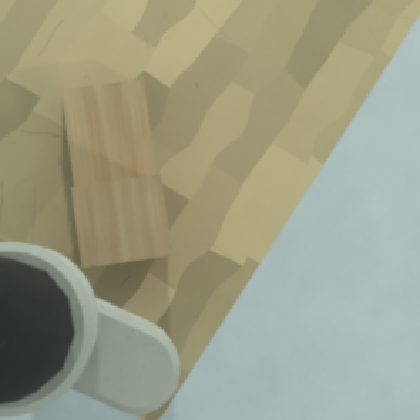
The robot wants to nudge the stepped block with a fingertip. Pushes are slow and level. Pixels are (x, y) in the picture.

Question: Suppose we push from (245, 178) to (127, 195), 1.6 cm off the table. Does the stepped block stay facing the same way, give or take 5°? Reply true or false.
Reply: true
